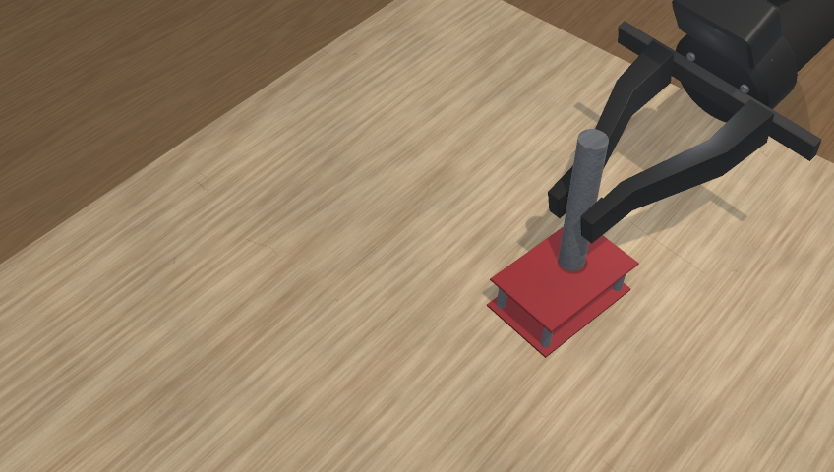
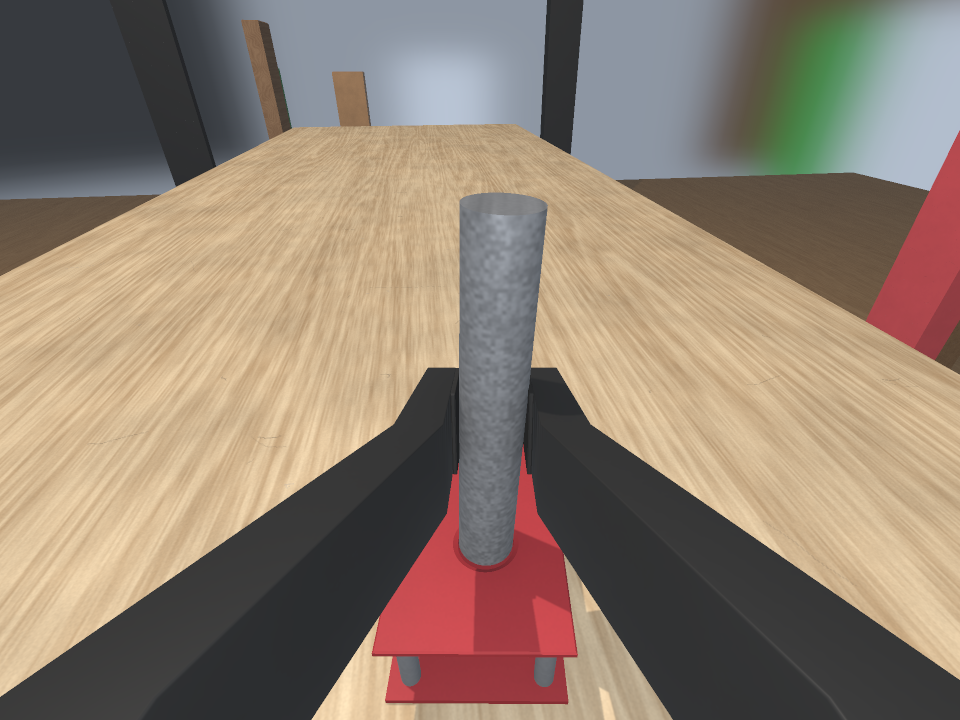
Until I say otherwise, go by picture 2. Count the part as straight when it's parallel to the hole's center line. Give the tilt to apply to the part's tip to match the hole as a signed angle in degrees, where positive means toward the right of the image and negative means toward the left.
+2°
